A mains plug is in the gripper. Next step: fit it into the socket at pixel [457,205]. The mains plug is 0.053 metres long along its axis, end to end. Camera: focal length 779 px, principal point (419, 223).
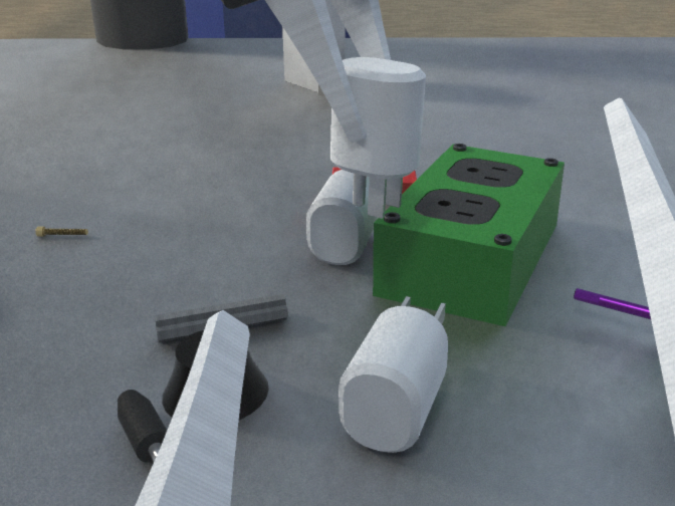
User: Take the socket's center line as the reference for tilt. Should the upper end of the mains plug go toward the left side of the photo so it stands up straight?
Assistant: Yes

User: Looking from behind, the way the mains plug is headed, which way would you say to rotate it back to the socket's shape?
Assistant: Counterclockwise.

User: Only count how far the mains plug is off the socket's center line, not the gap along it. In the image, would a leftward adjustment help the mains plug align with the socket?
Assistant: No

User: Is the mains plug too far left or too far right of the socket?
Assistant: left

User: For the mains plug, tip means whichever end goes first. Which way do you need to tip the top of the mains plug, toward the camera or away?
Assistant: toward

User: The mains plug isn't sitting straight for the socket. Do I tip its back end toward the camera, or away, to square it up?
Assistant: Toward

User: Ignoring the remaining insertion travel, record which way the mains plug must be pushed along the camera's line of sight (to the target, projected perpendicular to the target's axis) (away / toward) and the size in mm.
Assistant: Away, 30.0 mm

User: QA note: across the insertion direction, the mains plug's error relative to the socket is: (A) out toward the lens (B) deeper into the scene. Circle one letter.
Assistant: A
